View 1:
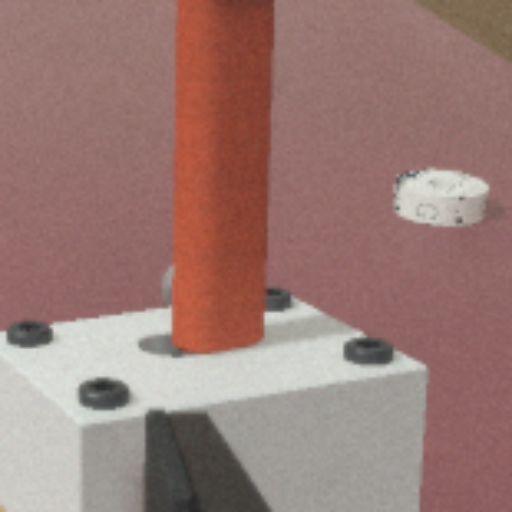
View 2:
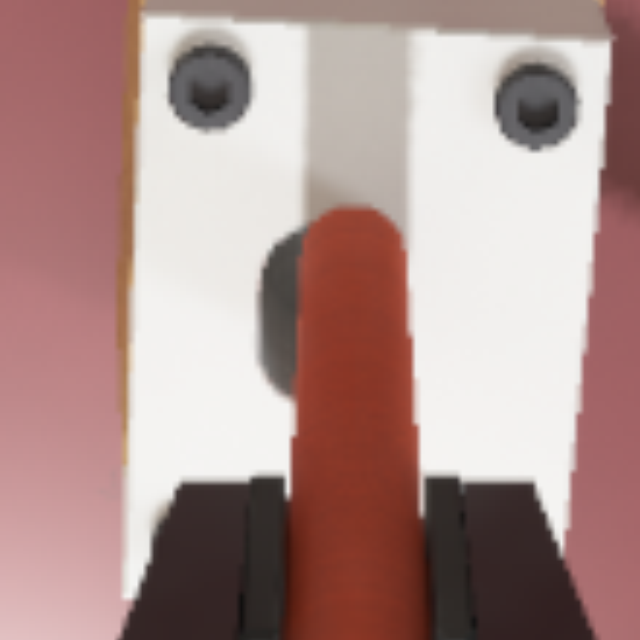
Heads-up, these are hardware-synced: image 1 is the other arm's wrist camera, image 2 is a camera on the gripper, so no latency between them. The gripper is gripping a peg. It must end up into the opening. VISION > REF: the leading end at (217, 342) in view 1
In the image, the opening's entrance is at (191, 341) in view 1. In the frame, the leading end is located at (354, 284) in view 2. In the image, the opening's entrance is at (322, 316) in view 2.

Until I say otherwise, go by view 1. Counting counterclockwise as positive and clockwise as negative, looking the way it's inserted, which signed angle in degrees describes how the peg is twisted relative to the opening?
4°

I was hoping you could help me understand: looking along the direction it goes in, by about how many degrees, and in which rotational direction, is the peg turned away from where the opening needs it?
4° counterclockwise

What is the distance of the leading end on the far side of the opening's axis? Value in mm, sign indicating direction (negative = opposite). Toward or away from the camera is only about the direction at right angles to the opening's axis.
-0.6

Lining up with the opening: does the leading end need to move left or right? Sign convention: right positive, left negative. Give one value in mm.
-3.7

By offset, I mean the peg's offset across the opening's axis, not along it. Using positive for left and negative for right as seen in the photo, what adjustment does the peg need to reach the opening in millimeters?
+3.7 mm
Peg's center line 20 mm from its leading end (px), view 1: (221, 204)
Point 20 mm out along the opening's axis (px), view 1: (193, 204)
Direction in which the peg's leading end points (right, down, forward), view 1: [0.03, 0.96, 0.27]
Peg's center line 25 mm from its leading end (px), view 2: (355, 407)
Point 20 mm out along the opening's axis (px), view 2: (320, 415)
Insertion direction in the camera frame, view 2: [0.00, -0.30, 0.95]
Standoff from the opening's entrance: 0.2 mm
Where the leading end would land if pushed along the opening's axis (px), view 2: (354, 283)
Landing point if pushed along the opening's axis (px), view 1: (217, 343)
